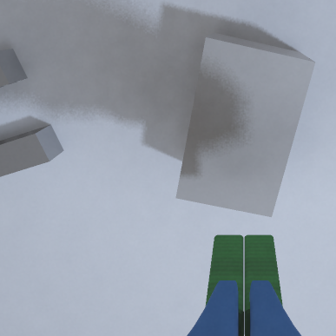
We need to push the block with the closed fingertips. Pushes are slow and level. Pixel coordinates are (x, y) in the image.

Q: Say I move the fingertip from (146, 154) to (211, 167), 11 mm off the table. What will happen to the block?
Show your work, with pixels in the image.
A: In the image, it goes mostly right.
The center of mass is at (241, 121).
The push's line passes below the center of mass.
Pushing right, below the center of mass, turns it counterclockwise.
Answer: It slides, and turns counterclockwise by about 25° (seen from above).
